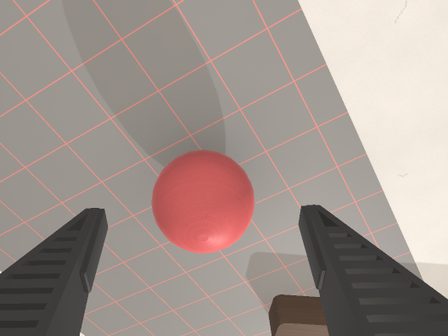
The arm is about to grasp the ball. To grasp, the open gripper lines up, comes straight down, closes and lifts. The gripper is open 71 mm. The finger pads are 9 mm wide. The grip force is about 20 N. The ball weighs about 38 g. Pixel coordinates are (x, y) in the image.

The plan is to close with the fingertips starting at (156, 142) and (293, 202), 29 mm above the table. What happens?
A finger catches its edge, and pushes it aside.
